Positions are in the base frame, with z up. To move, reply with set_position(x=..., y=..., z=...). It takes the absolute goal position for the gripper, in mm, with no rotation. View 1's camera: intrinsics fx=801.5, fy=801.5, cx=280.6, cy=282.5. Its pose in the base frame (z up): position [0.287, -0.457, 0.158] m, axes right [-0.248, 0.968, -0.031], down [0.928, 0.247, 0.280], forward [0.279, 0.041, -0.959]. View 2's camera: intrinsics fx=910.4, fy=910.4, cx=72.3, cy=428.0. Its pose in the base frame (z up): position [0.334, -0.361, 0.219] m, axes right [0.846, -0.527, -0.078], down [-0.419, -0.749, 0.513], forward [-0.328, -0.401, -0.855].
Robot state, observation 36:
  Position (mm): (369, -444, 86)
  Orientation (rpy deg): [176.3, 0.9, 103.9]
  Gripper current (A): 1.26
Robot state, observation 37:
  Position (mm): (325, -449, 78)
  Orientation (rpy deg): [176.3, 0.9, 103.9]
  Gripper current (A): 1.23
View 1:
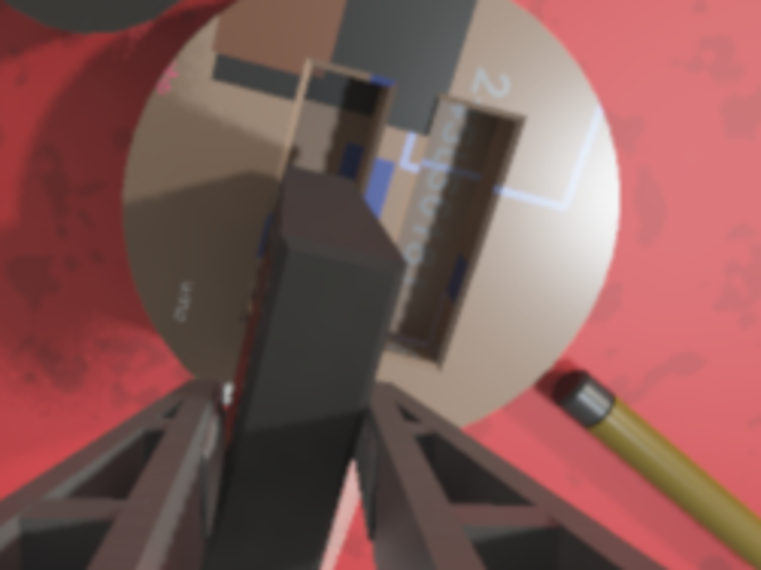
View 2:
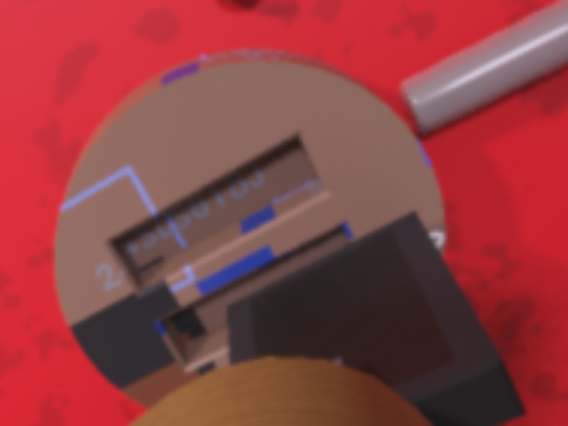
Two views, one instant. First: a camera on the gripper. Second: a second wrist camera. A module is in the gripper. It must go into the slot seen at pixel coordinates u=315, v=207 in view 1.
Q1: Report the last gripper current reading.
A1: 1.23 A
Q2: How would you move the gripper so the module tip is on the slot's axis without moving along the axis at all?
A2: set_position(x=309, y=-448, z=78)
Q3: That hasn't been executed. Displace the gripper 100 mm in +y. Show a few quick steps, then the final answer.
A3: Now at (325, -449, 78)
Move by (0, 100, 0)
x: 325 + 0 = 325
y: -449 + 100 = -349
z: 78 + 0 = 78
Final answer: set_position(x=325, y=-349, z=78)
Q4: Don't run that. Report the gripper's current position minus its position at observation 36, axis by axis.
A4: (-44, -5, -8)
